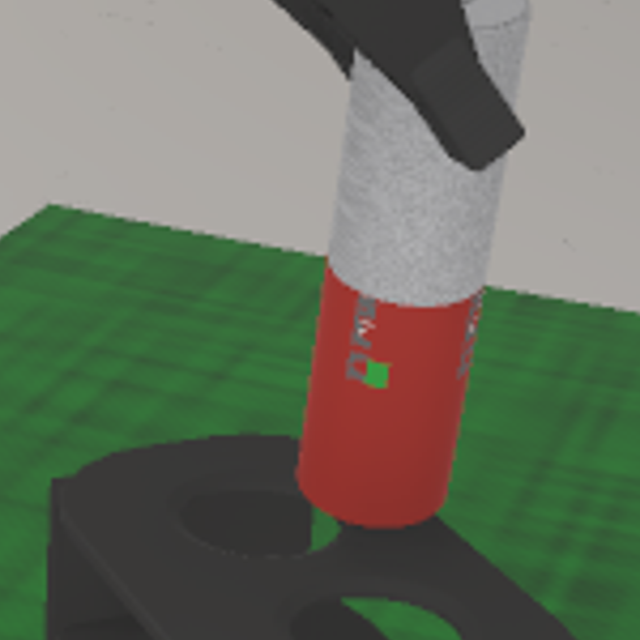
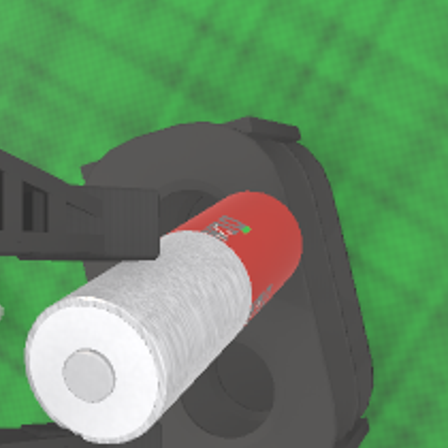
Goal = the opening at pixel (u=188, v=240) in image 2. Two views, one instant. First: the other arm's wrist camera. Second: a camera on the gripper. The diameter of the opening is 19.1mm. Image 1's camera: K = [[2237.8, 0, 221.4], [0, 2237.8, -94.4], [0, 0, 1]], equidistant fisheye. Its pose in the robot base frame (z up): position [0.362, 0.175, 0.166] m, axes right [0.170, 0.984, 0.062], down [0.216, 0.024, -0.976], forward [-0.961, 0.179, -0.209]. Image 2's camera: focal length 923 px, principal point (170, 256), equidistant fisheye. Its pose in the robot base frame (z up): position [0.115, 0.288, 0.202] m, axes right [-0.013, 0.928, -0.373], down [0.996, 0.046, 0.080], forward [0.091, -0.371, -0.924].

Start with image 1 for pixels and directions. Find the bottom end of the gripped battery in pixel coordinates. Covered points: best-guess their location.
(371, 484)
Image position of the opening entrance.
(261, 512)
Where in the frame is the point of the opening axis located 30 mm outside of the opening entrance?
(279, 281)
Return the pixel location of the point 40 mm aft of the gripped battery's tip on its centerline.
(417, 197)
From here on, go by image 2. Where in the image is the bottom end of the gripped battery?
(252, 241)
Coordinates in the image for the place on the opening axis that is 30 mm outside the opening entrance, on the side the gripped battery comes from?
(119, 253)
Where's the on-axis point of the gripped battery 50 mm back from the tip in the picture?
(142, 332)
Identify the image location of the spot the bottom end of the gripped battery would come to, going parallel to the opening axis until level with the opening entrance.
(257, 240)
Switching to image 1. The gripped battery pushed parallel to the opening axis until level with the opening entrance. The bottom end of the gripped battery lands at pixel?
(369, 506)
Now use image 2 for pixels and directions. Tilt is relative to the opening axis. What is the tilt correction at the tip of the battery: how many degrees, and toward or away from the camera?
2° away from the camera
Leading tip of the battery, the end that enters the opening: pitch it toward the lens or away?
Away
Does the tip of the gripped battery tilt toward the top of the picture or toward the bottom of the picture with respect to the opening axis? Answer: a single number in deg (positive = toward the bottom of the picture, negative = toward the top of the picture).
-10
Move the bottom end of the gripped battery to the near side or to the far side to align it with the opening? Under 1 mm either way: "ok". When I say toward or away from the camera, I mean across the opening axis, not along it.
far side
